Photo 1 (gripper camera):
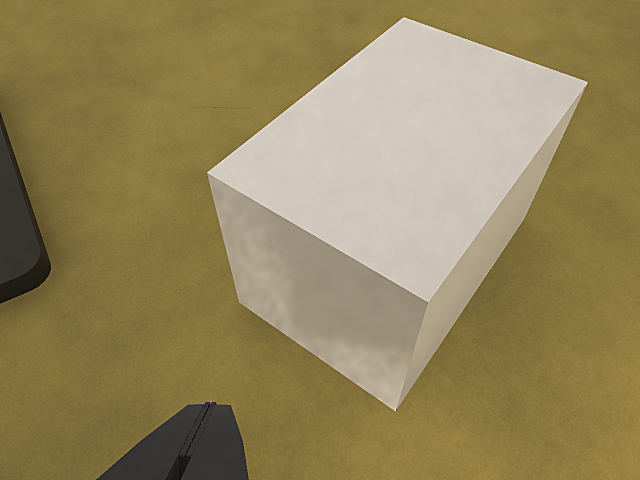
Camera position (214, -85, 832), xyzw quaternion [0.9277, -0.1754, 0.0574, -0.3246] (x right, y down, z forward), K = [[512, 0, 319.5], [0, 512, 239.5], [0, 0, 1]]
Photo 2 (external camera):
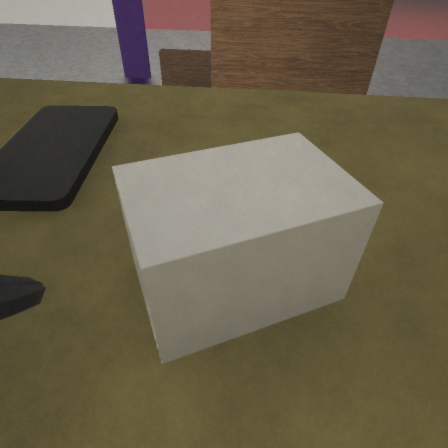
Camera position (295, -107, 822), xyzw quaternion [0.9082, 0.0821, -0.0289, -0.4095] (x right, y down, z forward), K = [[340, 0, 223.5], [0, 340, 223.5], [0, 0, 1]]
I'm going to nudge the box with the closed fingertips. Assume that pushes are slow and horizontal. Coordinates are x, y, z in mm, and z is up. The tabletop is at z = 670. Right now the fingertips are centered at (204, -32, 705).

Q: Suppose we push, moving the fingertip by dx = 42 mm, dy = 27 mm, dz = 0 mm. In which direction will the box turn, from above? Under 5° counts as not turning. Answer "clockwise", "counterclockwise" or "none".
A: none

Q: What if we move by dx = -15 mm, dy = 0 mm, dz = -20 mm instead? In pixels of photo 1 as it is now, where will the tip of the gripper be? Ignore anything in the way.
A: (169, 461)

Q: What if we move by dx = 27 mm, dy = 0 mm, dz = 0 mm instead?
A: (312, 377)

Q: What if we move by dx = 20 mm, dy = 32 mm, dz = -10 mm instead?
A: (256, 308)

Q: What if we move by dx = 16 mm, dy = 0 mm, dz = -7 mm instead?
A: (273, 402)
